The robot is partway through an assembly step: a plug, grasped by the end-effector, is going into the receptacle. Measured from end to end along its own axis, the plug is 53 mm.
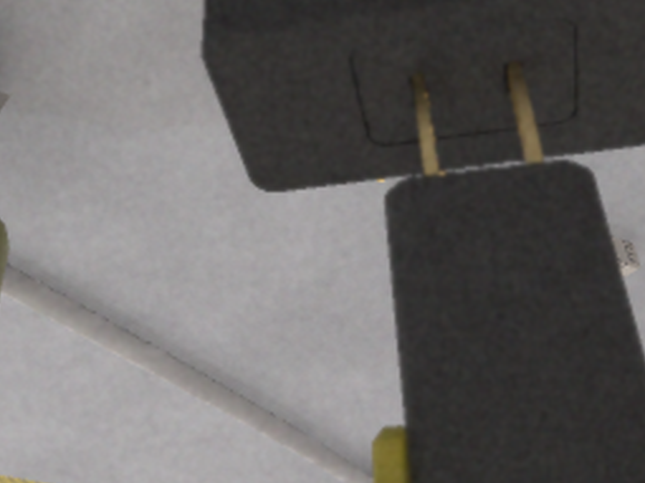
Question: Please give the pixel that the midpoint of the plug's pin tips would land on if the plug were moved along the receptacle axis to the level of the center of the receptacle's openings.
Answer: [466, 77]
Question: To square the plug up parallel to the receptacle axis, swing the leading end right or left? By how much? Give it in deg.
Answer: left, 1°
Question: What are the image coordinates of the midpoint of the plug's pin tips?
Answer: [466, 79]
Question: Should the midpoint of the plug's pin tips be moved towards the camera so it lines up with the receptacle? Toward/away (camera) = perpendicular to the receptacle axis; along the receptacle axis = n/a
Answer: no
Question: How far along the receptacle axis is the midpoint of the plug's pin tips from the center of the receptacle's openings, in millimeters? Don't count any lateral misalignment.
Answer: 0.2 mm
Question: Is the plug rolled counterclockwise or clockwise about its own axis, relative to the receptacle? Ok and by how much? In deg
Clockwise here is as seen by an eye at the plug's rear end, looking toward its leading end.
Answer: 0°
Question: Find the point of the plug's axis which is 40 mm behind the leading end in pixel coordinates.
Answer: [528, 412]
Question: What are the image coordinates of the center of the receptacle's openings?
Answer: [466, 85]
